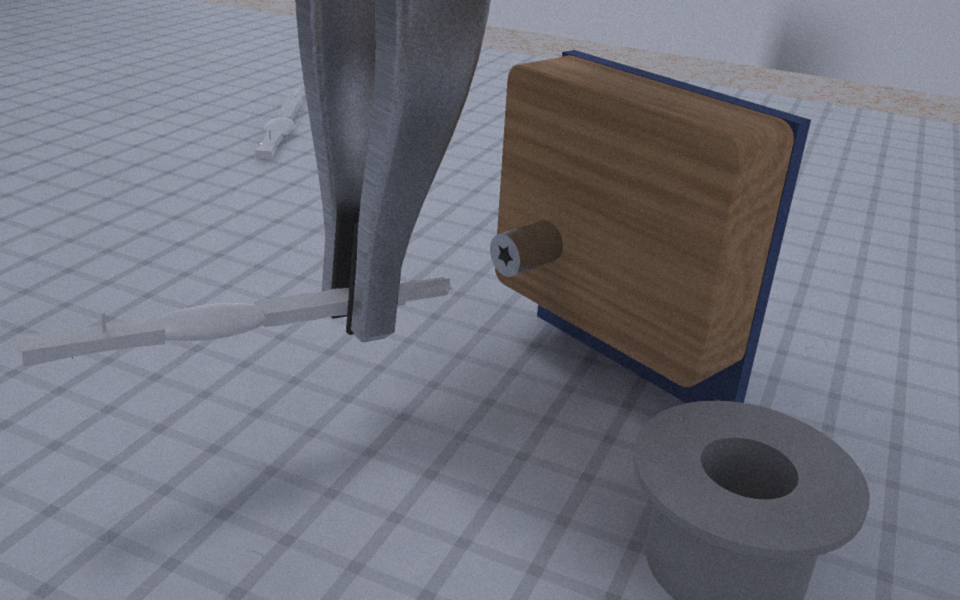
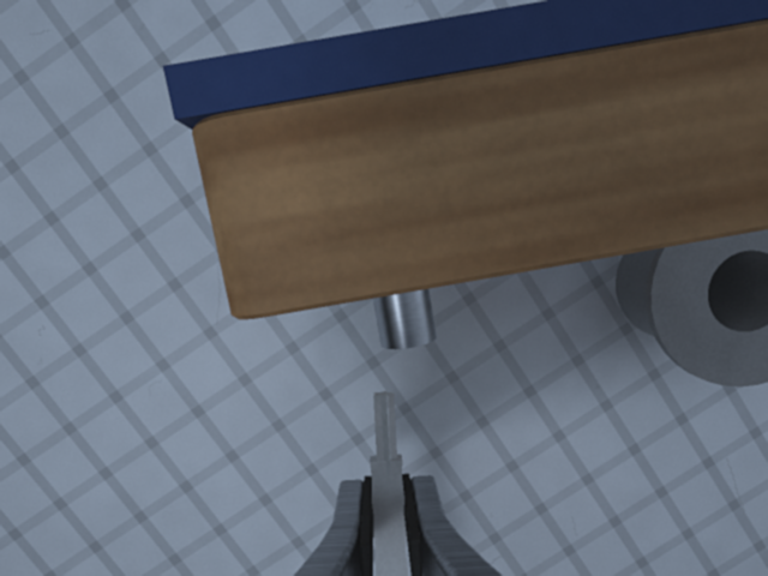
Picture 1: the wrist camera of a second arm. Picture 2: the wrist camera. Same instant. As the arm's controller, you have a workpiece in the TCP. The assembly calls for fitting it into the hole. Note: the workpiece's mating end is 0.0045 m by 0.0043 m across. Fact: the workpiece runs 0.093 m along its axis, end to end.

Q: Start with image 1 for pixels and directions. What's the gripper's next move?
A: Swing the workpiece's tail end 8.9° down in the image and 2.4° towards the camera, pivoting on its tip. Shift the workpiece 2.3 mm up in the image and 9.9 mm towards the camera. Then push it straight in.
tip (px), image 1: (447, 285)
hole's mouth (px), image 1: (504, 255)
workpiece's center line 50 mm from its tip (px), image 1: (247, 316)
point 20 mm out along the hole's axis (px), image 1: (439, 277)
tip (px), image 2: (382, 393)
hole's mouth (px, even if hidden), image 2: (408, 340)
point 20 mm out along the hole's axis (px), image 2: (425, 440)
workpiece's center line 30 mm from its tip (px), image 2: (389, 536)
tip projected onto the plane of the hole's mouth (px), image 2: (372, 338)
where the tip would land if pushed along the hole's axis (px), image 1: (484, 272)
